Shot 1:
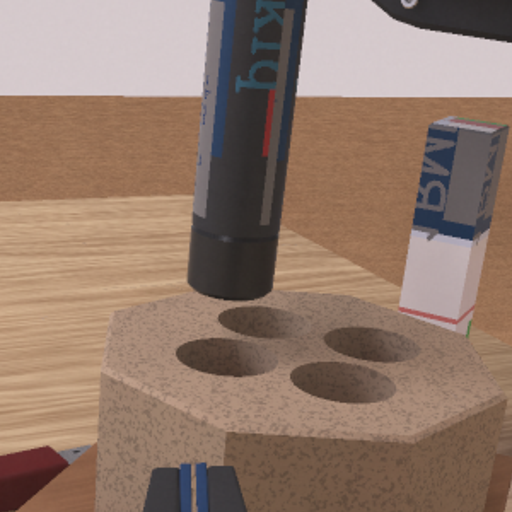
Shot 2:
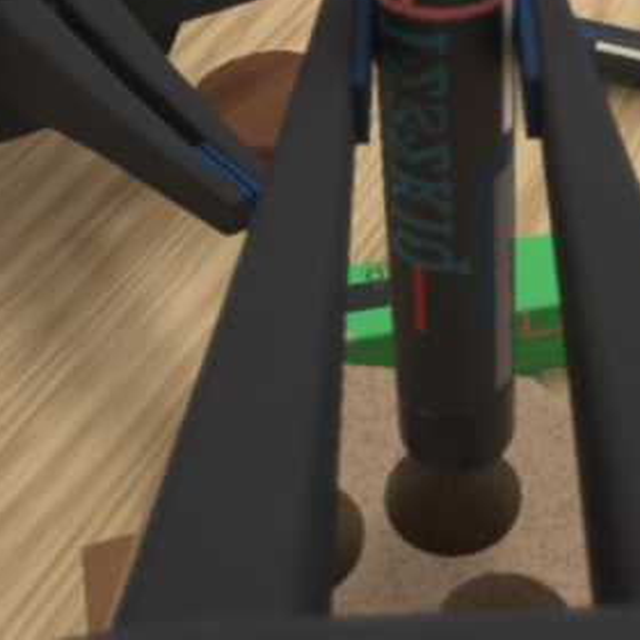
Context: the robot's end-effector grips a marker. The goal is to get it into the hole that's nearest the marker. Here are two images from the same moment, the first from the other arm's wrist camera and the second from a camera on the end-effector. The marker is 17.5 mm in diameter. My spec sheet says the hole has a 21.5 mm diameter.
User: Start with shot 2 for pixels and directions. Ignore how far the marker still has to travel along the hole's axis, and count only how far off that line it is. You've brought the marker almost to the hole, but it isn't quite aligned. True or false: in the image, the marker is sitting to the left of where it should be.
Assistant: False
